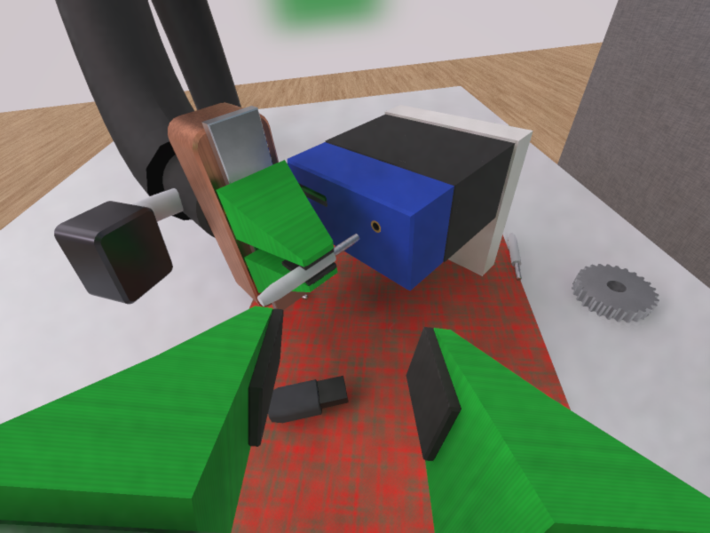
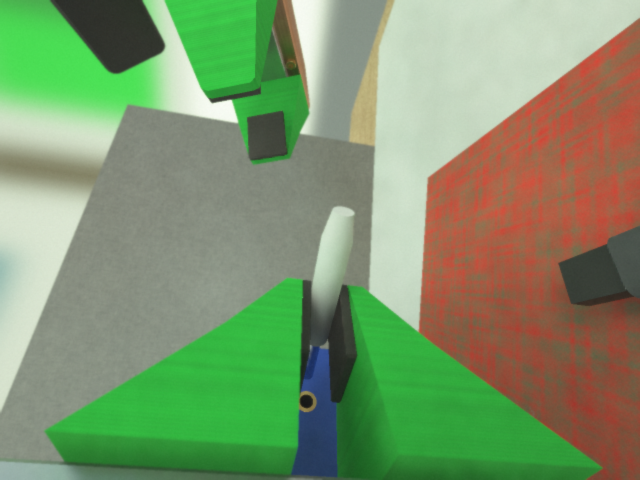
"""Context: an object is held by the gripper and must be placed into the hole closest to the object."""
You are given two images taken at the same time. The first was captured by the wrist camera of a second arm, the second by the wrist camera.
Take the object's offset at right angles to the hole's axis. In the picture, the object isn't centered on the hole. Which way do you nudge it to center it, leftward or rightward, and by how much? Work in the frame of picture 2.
Rightward, 1.9 mm
